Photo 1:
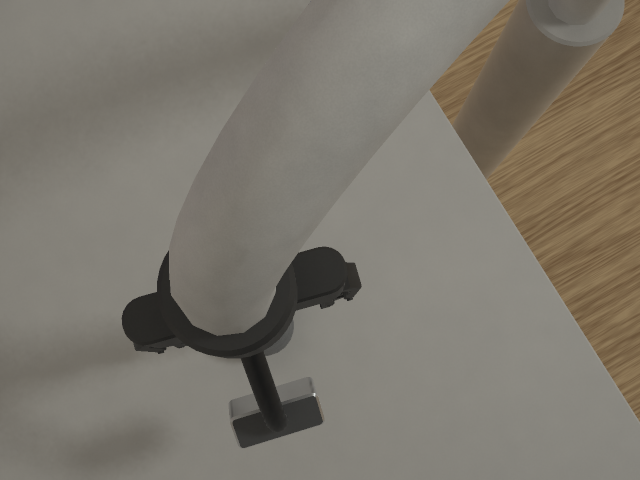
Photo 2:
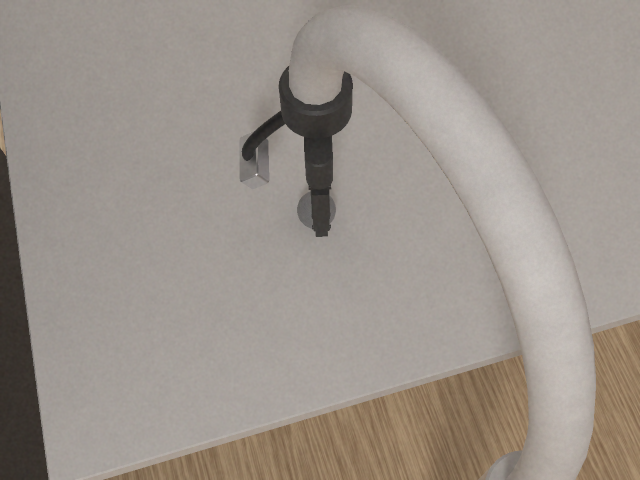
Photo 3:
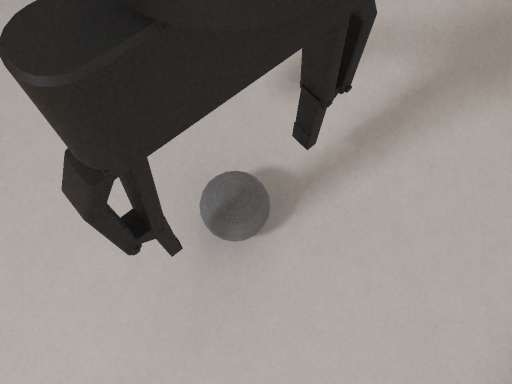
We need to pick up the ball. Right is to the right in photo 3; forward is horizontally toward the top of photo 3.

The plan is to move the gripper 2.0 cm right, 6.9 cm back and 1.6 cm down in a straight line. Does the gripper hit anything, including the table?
No
